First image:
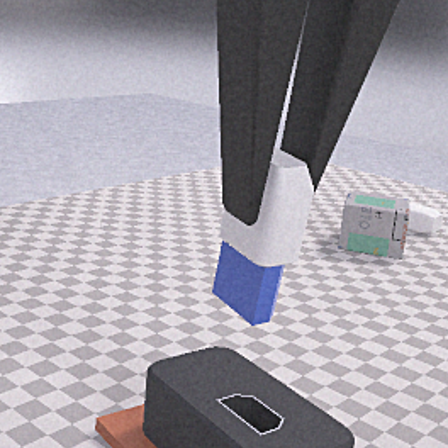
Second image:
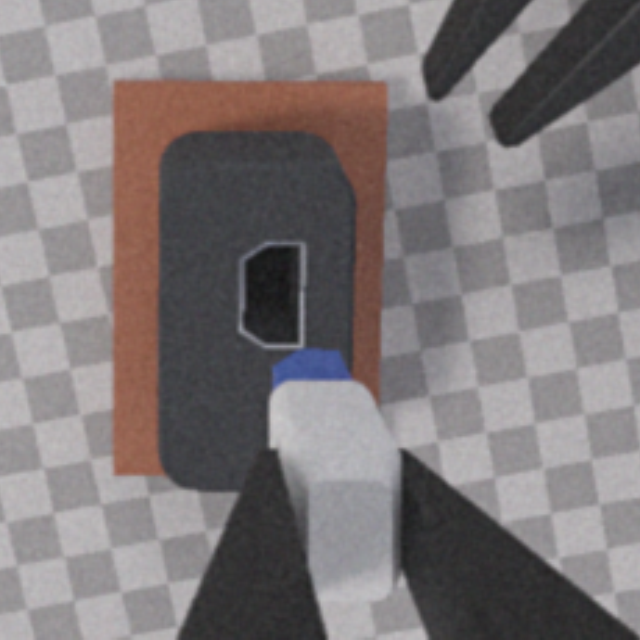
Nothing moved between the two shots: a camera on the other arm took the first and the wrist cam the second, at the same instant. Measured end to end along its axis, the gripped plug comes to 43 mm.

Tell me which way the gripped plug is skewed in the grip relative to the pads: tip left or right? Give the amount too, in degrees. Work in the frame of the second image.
0°

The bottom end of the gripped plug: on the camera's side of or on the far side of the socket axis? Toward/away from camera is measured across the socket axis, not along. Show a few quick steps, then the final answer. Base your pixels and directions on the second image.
The second image: tip at [304, 408], socket at [272, 295]
The first image: tip at [245, 306], socket at [253, 412]
Let g be the gap along the axis, d the offset away from the second image's camera, and s the offset to the right in the second image
s ≈ 0.9 mm
In the second image it looks 16.7 mm out along the axis: 0.39 g + 0.92 d - 0.01 s = 16.7
In the first image it looks 26.4 mm out along the axis: 0.86 g + 0.27 d - 0.43 s = 26.4
Solving: g = 29.4 mm, d = 5.7 mm
Answer: far side

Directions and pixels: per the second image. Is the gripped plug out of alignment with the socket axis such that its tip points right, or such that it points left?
left

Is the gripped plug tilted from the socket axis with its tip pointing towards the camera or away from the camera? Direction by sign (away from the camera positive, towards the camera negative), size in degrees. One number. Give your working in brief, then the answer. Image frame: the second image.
Tip at [304, 408]
30 mm back along its center line: [334, 493]
If it were straight, that would be at [333, 525]
The difference has a component of 30.2 px towards the camera
At about 7.52 px/mm, that's 30.2 / 7.52 = 4.0 mm
Its rear end leans asin(4.0 / 30) = 8° that way, so its tip points away from the camera
Answer: 8
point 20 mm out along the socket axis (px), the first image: [260, 345]
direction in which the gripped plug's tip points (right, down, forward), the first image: [-0.14, 0.93, 0.35]
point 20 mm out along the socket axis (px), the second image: [283, 346]
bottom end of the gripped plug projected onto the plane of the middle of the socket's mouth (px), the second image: [284, 324]
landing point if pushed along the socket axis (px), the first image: [234, 404]

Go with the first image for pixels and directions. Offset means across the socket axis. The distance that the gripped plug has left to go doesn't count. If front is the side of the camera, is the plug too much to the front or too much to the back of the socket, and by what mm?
Too much to the back, 2.3 mm.
